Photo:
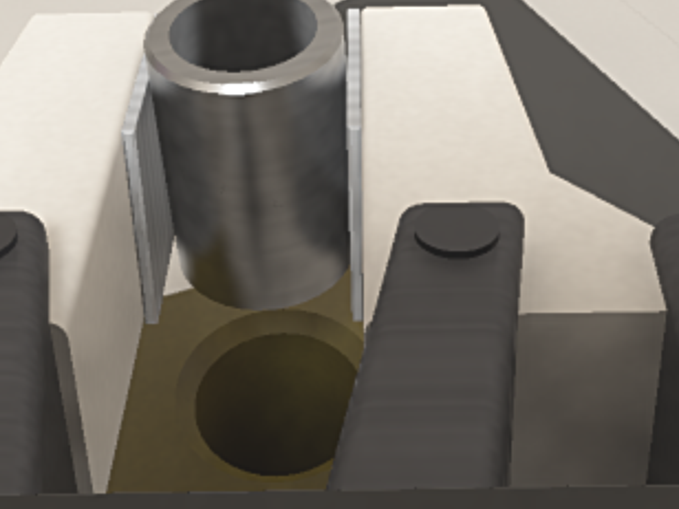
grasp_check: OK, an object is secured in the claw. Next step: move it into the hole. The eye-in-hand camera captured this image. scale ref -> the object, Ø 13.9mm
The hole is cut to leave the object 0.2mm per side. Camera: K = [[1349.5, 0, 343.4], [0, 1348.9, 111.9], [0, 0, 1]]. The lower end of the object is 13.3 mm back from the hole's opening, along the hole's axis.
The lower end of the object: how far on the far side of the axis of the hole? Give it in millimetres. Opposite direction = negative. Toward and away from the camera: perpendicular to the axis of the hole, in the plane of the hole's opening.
4
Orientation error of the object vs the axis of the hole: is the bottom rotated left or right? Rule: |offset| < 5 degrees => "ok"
ok
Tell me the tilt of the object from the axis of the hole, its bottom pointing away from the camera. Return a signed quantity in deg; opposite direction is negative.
-5.5
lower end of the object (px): (267,245)
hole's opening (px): (278,390)
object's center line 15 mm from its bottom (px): (250,91)
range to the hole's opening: 11.4 cm
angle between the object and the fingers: 82.4 degrees
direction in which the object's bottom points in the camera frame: [0.05, 0.79, 0.61]
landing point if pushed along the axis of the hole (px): (277,350)
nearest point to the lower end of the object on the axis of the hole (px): (267,287)
